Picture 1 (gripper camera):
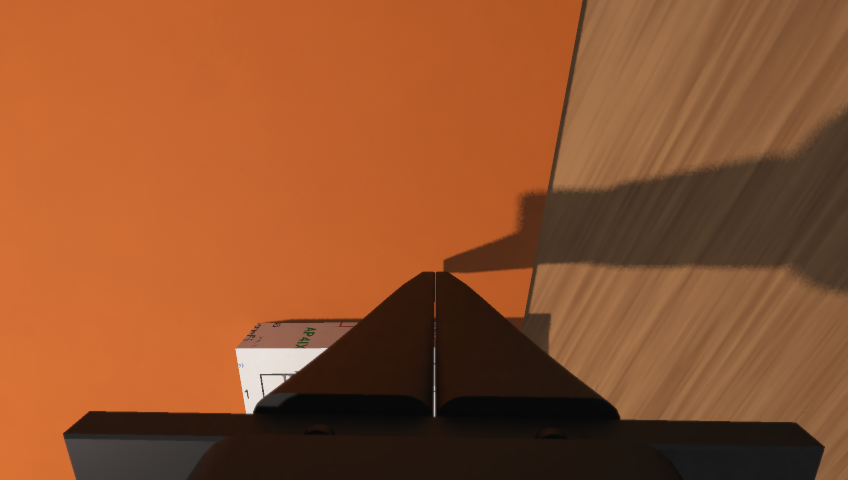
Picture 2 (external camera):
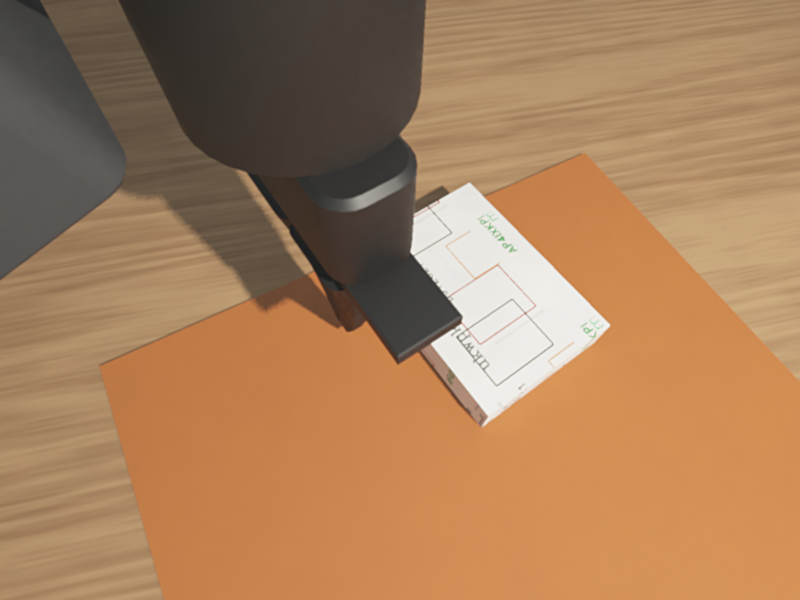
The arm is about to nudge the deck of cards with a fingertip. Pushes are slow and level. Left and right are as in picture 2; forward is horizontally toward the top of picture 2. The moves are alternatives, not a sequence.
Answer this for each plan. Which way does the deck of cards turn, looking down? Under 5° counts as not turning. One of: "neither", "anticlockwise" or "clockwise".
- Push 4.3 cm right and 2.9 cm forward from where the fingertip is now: clockwise
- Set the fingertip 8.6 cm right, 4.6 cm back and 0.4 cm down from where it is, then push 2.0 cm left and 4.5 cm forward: neither
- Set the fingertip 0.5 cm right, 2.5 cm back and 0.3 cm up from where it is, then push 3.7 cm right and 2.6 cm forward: neither
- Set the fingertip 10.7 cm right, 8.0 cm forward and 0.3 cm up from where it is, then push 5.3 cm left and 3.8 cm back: anticlockwise
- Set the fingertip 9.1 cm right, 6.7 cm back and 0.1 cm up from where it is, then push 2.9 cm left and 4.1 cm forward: clockwise
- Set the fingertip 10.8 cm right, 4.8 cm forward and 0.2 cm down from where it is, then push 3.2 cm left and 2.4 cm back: neither
